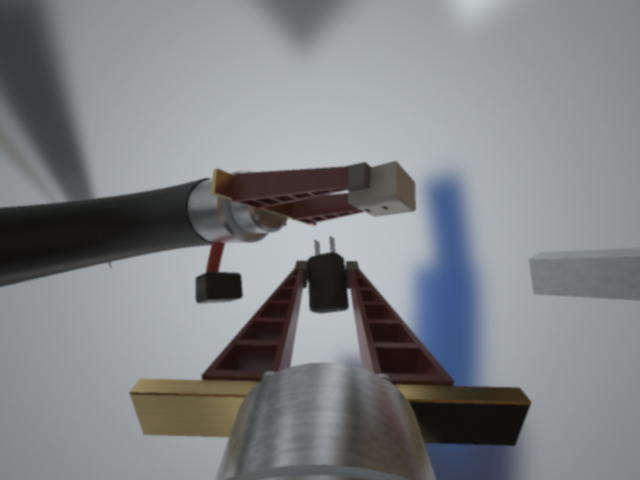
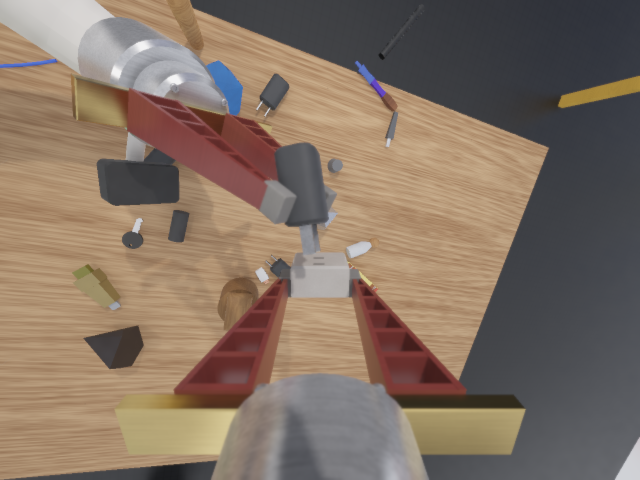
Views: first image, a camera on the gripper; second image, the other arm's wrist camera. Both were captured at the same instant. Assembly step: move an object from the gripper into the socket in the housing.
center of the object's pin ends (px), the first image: (324, 239)
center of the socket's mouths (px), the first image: (376, 209)
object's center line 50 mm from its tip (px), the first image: (329, 305)
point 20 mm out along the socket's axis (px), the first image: (376, 237)
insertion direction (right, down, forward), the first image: [0.03, -0.99, 0.16]
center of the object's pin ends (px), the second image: (312, 253)
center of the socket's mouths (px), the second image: (318, 260)
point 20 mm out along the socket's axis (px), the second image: (318, 233)
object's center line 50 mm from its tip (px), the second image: (298, 158)
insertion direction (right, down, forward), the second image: [0.00, 0.97, 0.25]
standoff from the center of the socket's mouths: 18.5 mm
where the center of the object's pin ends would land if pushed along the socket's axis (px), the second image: (312, 285)
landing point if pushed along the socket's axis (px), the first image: (324, 215)

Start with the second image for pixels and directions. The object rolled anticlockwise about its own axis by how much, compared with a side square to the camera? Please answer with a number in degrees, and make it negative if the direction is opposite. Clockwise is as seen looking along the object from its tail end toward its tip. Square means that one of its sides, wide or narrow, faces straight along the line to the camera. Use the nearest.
-13.1

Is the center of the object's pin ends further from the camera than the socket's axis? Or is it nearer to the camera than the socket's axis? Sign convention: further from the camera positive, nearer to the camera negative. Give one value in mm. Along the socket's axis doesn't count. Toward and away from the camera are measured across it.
-41.3

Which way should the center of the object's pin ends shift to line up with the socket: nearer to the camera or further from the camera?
further

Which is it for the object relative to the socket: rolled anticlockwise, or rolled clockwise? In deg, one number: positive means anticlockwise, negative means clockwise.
-9.8

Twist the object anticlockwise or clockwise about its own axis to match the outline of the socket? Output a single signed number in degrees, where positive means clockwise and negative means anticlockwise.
-9.8

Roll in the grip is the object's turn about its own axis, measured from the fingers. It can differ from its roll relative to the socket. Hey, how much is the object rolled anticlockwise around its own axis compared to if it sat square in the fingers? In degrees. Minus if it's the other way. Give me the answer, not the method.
25.4

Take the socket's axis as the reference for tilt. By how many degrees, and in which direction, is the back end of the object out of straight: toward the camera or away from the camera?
12.9°, away from the camera

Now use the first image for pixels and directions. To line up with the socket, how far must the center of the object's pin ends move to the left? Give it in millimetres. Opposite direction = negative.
-37.4

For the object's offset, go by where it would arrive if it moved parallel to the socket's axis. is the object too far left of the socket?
yes

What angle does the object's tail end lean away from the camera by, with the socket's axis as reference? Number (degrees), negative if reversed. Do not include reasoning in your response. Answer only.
-13.7
